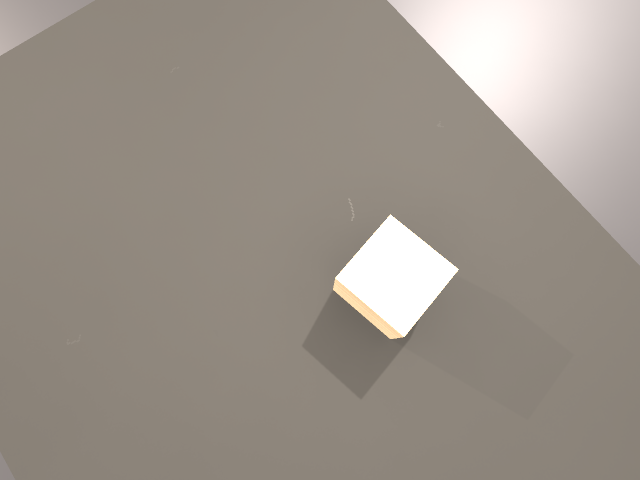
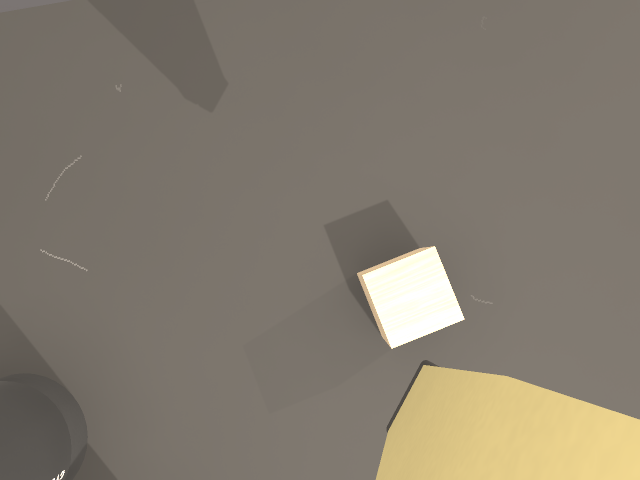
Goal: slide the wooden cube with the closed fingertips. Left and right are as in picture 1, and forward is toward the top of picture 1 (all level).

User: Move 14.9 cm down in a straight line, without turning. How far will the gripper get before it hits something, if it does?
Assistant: About 10.9 cm
